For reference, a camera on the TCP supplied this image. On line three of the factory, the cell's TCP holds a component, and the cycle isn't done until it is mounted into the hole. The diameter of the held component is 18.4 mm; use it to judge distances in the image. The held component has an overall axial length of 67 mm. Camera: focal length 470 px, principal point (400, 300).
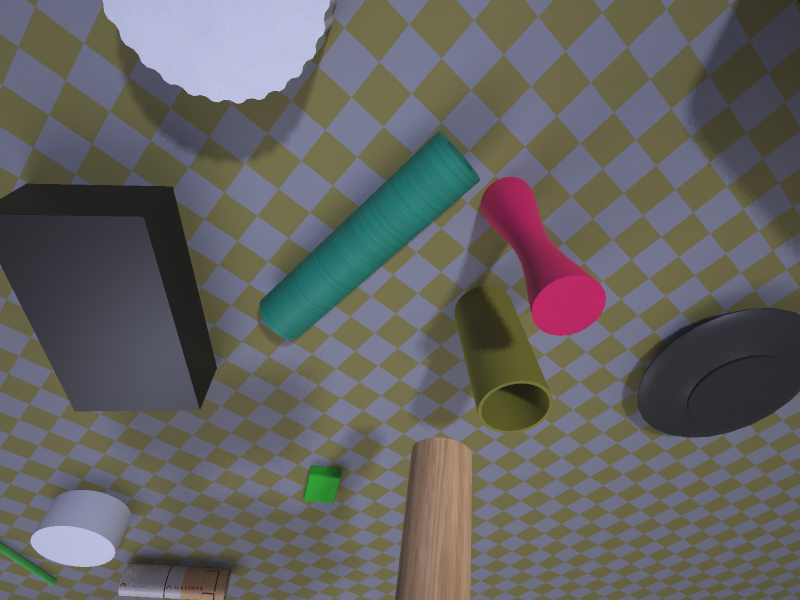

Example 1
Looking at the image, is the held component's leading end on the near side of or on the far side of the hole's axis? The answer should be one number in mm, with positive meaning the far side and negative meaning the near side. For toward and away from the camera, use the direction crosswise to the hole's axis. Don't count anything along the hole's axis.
-7.9
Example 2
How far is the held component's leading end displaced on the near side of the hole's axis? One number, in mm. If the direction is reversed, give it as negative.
7.9
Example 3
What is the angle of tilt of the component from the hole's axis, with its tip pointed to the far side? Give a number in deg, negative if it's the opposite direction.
-6
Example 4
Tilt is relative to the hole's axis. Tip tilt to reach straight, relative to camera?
6° away from the camera.
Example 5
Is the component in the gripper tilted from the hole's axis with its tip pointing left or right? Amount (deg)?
right, 11 degrees
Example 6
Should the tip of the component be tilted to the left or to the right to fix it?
The tip should be tilted to the left.
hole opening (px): (515, 408)
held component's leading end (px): (441, 453)
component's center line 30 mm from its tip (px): (435, 559)
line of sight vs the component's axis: 61 degrees
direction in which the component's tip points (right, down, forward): [0.12, -0.68, 0.73]
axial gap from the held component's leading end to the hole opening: 18.3 mm
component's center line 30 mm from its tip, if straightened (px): (455, 552)
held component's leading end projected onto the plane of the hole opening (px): (435, 408)
